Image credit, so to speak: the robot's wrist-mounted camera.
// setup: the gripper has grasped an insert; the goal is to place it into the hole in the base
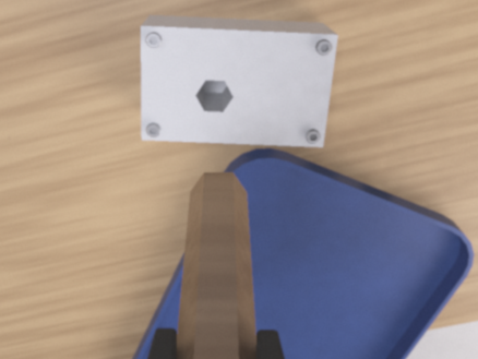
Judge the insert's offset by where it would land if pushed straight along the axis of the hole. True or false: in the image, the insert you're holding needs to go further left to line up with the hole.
True
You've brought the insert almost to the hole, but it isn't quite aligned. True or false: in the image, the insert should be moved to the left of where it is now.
True
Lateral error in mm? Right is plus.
1.1 mm
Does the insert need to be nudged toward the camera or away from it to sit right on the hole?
Toward it
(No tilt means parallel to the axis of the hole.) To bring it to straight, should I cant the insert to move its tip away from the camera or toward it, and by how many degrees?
Tip away from the camera, 11°
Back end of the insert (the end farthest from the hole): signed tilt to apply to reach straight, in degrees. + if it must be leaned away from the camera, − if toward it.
-11°
